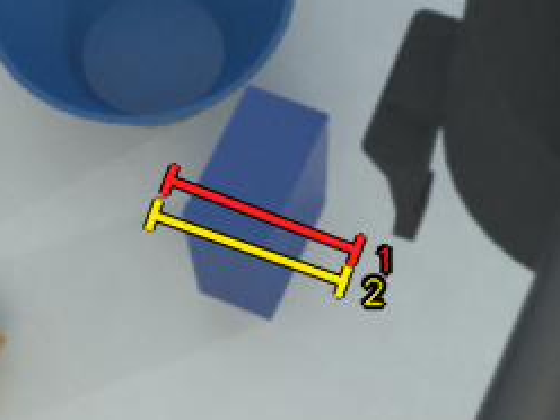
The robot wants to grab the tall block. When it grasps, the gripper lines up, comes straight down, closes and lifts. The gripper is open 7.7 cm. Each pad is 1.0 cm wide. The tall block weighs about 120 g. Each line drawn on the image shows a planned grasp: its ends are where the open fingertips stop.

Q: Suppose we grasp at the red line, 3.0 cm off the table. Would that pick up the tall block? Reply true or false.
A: true
